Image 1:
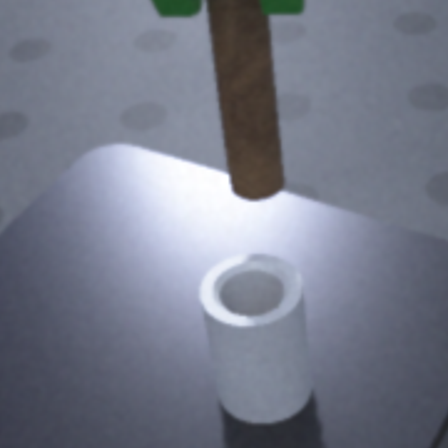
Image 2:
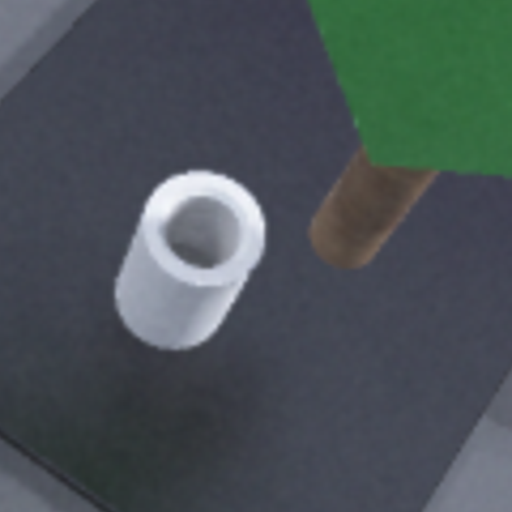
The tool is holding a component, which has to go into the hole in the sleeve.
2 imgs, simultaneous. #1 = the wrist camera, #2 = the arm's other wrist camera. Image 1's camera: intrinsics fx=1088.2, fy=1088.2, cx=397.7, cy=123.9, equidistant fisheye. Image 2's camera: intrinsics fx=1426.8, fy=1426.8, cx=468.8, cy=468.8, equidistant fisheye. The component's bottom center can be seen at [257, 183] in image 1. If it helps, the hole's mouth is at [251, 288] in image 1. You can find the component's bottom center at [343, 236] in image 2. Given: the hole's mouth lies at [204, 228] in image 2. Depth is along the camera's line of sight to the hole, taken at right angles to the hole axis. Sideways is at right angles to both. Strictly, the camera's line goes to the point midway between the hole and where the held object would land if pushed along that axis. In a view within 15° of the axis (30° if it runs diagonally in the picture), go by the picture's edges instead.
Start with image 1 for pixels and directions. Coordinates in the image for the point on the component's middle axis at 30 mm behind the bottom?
[238, 15]
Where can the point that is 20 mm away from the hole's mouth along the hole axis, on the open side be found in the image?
[237, 183]
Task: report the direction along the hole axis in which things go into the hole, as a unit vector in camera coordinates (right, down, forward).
[0.01, 0.81, 0.59]
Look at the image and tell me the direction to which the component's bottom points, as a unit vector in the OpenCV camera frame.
[0.01, 0.80, 0.59]
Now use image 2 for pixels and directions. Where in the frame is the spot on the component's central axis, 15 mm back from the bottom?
[383, 180]
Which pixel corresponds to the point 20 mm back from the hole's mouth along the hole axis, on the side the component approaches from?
[242, 153]
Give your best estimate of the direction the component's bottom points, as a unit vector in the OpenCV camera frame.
[-0.37, 0.27, 0.89]
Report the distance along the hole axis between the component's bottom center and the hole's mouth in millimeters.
7.2 mm
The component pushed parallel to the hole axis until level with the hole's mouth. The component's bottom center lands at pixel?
[326, 259]
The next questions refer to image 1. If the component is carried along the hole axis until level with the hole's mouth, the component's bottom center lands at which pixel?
[261, 218]
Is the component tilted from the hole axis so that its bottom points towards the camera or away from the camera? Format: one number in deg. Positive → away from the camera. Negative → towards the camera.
0
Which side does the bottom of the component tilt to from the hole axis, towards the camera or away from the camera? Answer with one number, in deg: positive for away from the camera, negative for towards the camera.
0
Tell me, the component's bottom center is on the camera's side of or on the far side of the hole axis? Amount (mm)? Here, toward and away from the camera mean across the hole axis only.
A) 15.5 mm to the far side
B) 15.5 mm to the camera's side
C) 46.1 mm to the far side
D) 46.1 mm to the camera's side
A
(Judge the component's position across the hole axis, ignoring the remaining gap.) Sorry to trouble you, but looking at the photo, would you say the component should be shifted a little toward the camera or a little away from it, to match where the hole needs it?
toward
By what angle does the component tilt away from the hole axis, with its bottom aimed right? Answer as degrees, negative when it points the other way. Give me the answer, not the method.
0
